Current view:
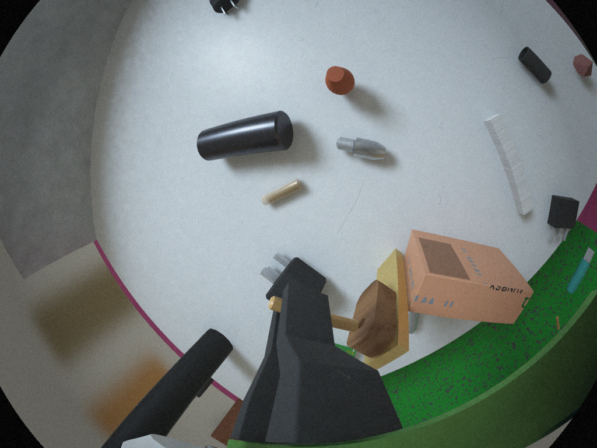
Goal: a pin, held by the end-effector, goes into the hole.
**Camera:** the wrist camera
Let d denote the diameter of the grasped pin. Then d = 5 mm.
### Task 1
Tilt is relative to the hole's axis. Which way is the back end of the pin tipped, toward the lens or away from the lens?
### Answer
Toward the lens

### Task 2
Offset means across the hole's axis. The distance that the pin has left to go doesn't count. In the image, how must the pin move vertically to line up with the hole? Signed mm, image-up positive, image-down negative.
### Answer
+2.3 mm

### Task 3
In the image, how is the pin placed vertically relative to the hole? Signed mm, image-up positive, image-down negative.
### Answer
-2.3 mm

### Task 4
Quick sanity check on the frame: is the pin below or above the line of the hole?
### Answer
Below

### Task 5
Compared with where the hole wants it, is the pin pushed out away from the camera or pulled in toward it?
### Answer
Pulled in

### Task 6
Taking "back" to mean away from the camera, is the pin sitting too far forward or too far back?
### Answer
too far forward

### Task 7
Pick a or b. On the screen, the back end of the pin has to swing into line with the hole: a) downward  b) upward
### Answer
b
